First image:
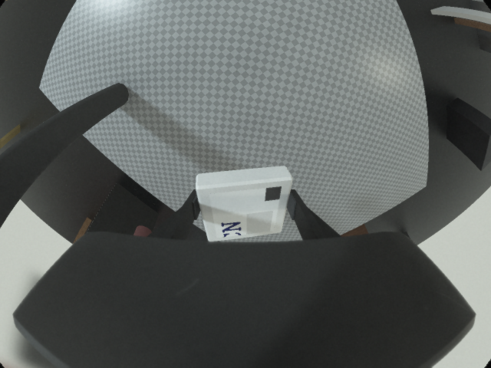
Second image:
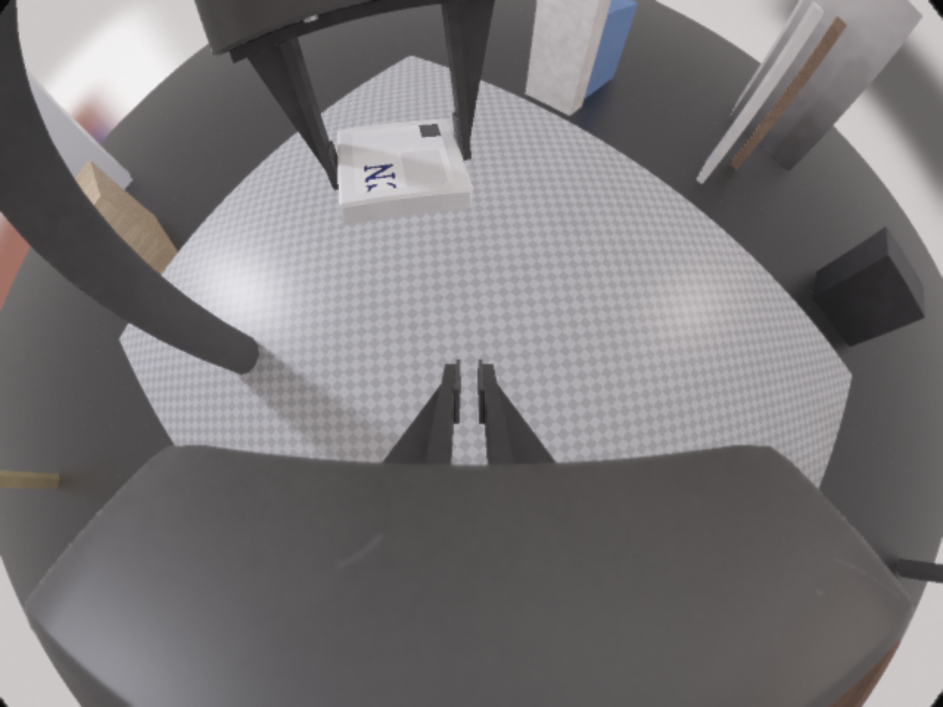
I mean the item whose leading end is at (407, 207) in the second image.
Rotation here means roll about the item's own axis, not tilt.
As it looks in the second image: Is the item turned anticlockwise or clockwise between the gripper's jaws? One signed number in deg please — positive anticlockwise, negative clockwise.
-9

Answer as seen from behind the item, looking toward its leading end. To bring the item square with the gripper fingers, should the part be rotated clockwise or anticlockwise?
Clockwise

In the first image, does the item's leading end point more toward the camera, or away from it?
Away

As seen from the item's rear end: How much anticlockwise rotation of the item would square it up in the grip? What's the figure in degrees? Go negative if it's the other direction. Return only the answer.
-9
